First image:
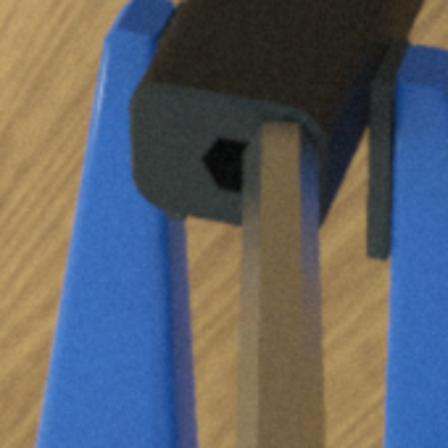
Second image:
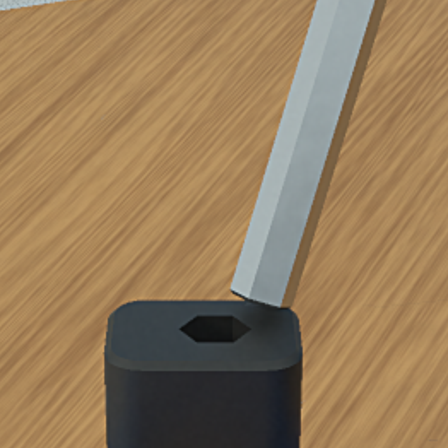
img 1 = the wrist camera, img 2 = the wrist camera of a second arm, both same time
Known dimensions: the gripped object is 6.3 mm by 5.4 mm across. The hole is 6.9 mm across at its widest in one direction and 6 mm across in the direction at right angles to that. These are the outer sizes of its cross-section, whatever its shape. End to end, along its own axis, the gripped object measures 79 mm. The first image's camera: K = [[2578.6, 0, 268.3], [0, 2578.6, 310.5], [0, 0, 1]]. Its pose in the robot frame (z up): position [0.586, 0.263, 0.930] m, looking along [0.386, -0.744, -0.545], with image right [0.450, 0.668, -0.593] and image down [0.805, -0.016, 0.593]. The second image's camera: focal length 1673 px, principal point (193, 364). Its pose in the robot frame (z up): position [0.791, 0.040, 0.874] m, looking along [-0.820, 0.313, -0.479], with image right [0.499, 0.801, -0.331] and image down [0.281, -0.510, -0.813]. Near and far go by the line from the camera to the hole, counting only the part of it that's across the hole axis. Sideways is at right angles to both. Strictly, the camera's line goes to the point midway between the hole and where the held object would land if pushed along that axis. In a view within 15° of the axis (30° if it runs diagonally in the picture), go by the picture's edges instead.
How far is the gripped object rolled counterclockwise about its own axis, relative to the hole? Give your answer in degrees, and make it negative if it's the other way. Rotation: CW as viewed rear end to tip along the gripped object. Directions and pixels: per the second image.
2
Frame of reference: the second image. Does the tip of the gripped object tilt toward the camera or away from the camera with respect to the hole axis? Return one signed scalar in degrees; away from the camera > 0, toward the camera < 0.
-16
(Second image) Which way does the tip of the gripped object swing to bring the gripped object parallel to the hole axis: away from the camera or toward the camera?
Away
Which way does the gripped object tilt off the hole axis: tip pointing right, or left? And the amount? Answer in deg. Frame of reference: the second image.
16° left
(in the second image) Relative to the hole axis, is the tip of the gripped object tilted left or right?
Left
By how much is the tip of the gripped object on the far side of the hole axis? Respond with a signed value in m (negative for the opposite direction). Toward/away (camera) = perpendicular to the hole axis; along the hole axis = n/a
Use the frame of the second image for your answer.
0.004
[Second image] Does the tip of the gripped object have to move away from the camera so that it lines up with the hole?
No
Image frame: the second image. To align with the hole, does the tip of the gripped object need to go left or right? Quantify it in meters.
0.004 m left
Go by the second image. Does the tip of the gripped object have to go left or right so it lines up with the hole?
Left
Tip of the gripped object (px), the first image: (280, 150)
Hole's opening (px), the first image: (237, 166)
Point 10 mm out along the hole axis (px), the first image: (201, 237)
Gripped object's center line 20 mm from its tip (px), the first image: (280, 251)
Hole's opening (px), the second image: (215, 329)
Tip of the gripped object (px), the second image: (260, 301)
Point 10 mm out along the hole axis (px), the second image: (215, 230)
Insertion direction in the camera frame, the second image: [0.00, 0.90, 0.44]
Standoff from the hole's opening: 0.001 m
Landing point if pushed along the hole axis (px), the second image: (259, 312)
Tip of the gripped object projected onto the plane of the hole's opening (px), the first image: (284, 142)
